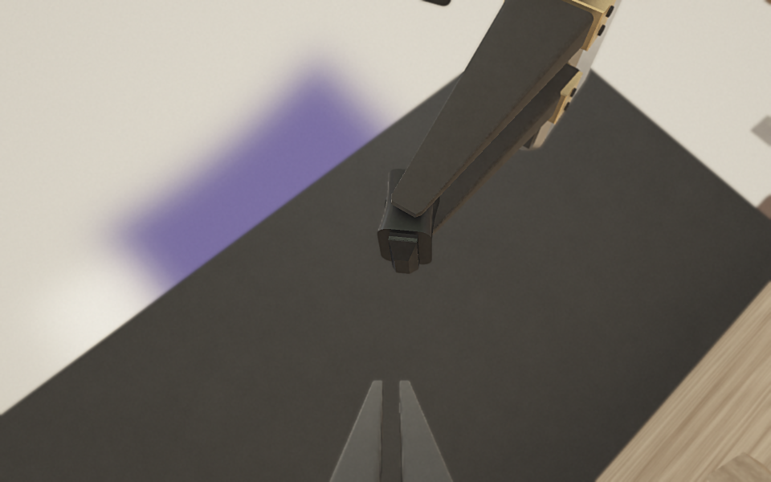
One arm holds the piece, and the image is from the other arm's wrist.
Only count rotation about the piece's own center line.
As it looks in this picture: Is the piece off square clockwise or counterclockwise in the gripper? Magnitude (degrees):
Counterclockwise, 7°
